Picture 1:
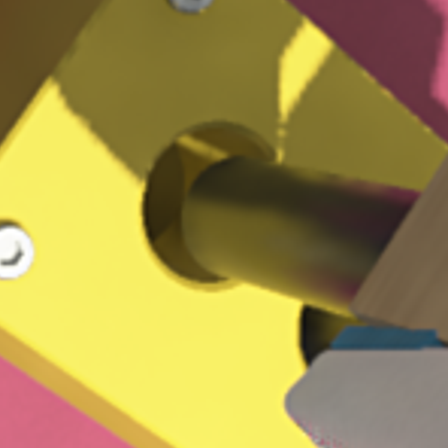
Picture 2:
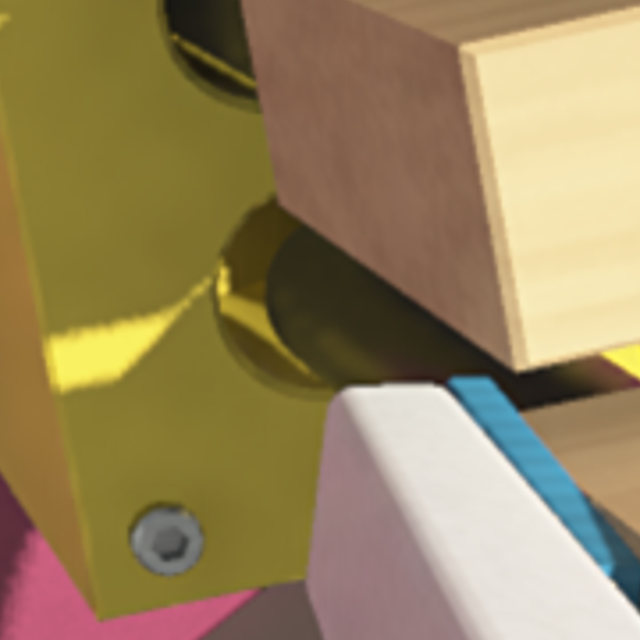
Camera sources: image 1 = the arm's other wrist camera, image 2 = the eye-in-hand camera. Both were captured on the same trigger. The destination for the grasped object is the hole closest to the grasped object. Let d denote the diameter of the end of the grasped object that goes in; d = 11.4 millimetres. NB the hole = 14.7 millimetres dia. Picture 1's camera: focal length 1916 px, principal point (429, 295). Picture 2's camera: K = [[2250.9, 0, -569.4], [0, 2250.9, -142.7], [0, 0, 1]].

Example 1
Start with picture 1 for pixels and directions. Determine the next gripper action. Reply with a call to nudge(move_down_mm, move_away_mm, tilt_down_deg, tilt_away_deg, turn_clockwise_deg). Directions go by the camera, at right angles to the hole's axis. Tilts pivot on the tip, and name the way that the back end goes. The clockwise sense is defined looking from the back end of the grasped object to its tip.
nudge(-0.4, -0.7, 0, 0, 0)
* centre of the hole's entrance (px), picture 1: (216, 207)
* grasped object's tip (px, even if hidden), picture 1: (234, 216)
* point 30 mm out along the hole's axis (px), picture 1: (379, 247)
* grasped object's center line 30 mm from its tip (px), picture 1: (402, 259)
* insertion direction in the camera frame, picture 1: [-0.54, -0.15, 0.83]
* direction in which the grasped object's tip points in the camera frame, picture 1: [-0.53, -0.15, 0.83]
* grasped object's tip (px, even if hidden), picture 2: (345, 289)
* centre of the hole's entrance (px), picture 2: (329, 289)
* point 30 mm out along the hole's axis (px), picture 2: (542, 451)
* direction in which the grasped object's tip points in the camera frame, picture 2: [0.00, -0.11, 0.99]
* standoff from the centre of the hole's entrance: 3 mm
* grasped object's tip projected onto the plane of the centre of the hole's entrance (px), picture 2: (329, 277)
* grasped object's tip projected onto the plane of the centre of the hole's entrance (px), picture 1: (221, 213)
